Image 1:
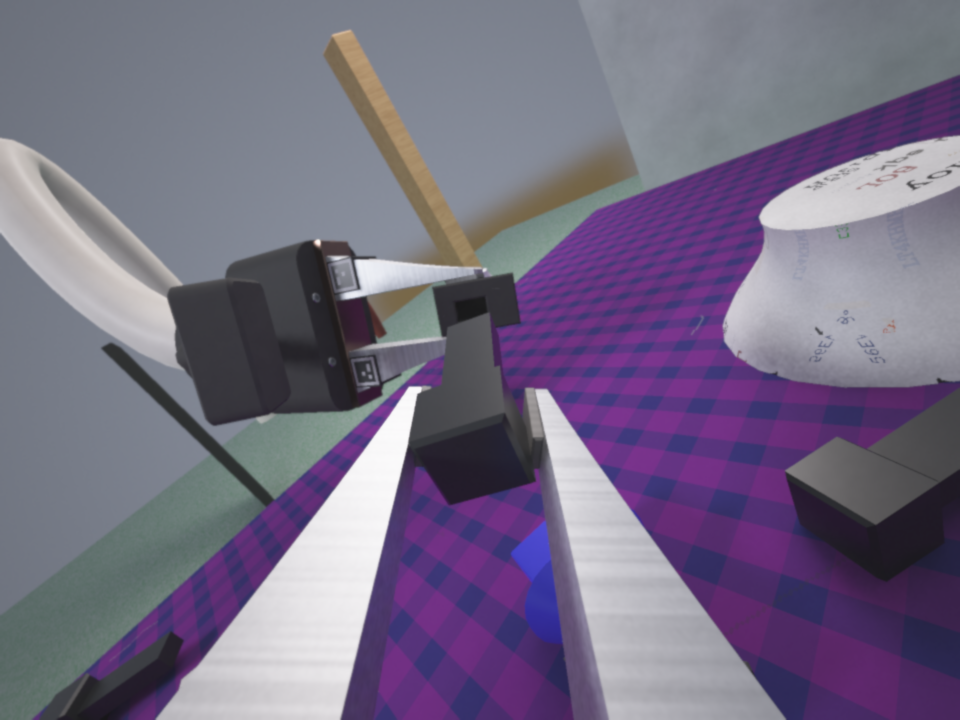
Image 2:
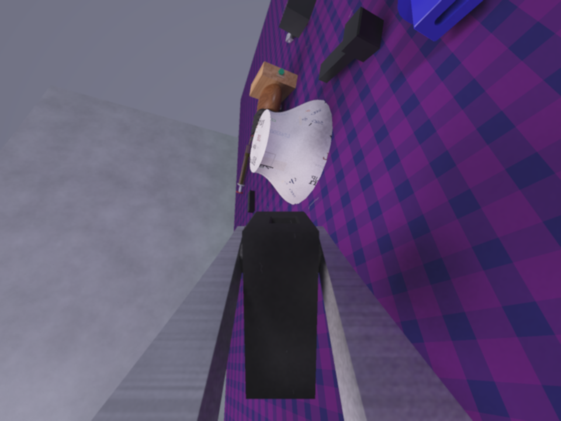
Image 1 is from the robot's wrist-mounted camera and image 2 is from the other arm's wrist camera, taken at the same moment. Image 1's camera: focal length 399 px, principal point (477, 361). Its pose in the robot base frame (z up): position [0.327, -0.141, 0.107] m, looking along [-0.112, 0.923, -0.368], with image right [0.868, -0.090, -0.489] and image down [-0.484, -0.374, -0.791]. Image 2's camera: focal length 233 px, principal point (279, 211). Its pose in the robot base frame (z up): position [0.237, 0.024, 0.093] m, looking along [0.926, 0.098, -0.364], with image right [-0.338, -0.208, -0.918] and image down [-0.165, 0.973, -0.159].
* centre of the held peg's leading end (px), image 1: (473, 331)
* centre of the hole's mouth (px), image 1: (471, 309)
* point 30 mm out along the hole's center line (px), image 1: (471, 313)
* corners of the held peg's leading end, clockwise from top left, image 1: (447, 327), (489, 312), (498, 335), (458, 349)
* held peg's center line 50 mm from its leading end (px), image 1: (474, 454)
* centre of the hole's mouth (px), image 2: (284, 219)
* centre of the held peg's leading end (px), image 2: (293, 23)
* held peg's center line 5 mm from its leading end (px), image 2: (298, 7)
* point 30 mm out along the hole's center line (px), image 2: (284, 134)
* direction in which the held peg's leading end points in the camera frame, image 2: [-0.36, 0.91, 0.19]
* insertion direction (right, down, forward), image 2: [0.00, 0.99, 0.14]
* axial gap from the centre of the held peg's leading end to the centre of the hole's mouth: 65.4 mm
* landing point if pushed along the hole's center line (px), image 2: (291, 219)
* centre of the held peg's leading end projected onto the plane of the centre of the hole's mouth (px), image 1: (472, 315)
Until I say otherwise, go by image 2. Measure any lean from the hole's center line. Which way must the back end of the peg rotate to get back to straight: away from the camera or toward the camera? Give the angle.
Away from the camera, 3°
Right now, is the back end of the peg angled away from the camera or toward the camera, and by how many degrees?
Toward the camera, 3 degrees
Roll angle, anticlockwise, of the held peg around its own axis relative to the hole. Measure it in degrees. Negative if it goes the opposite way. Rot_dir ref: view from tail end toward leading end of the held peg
12
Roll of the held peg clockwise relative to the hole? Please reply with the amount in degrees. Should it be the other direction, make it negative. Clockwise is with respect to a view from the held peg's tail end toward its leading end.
-12
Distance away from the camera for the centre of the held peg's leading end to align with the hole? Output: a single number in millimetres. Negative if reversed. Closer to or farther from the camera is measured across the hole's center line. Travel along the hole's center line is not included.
-0.2
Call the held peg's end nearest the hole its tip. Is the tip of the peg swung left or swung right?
It's swung left.
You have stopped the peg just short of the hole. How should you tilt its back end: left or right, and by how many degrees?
Left, 21°
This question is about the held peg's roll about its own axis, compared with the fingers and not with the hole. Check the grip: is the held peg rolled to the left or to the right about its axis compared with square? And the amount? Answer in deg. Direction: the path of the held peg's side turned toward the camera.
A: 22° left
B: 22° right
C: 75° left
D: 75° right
B
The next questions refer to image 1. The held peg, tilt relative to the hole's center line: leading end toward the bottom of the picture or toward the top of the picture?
up
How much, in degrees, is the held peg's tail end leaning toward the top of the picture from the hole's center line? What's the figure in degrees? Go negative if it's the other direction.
-21
